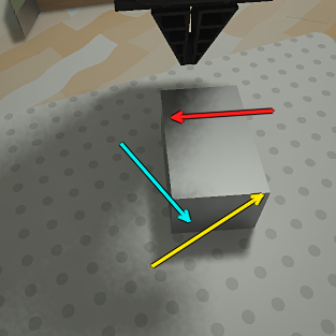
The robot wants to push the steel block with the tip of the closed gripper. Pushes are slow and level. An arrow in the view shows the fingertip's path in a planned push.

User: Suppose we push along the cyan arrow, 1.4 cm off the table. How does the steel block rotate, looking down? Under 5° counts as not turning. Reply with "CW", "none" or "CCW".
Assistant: CCW
